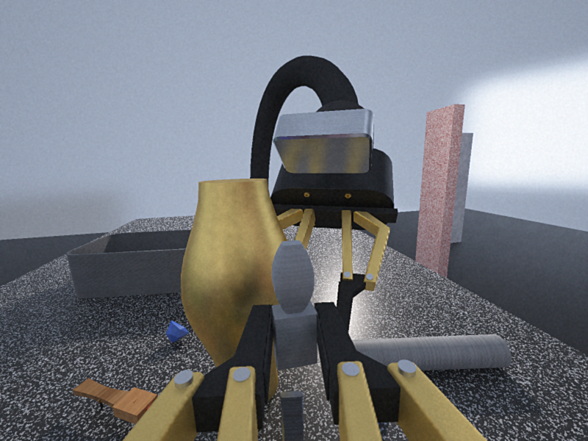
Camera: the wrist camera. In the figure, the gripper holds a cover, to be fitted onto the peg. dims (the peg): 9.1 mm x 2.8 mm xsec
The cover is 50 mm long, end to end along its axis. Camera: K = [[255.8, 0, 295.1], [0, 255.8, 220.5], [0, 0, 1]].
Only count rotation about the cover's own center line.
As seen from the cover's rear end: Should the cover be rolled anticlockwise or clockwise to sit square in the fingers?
Clockwise
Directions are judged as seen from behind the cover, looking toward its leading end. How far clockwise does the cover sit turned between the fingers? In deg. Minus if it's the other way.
-10
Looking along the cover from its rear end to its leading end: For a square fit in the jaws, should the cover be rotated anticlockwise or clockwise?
Clockwise
